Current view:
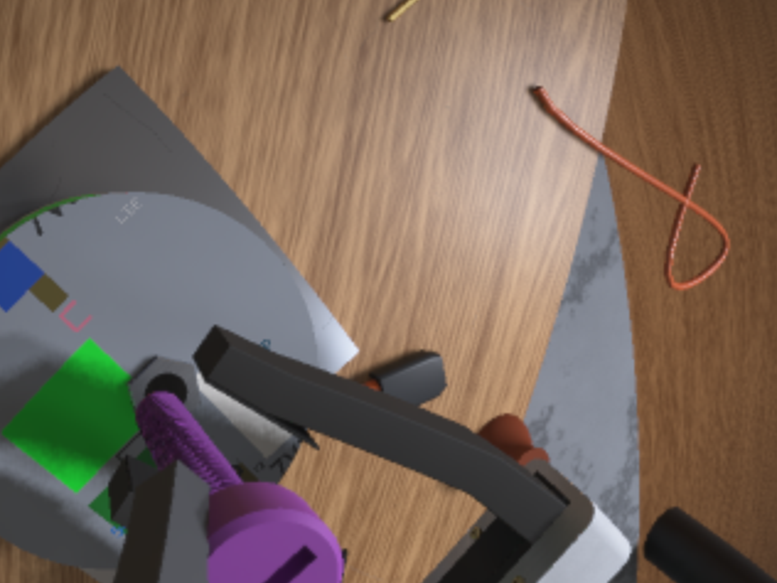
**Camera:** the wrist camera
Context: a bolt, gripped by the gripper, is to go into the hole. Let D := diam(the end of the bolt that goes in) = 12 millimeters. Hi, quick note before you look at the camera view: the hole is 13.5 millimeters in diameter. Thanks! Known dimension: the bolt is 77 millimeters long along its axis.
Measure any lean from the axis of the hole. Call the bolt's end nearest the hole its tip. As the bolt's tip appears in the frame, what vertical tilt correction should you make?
Tip tilted up

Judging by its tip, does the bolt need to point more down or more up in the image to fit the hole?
up

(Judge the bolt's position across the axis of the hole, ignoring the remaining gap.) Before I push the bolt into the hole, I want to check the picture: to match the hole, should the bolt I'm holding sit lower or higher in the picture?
lower

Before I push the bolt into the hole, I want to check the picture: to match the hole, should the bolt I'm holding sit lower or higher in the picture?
lower
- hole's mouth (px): [166, 393]
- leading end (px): [159, 414]
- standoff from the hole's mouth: 43 mm
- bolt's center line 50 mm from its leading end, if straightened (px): [223, 514]
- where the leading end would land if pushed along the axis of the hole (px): [128, 367]
